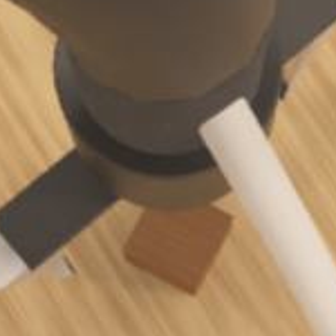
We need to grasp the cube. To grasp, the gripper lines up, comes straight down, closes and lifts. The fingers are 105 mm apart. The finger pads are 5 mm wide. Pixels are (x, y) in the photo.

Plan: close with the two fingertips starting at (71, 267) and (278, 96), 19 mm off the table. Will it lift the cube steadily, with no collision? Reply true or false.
false
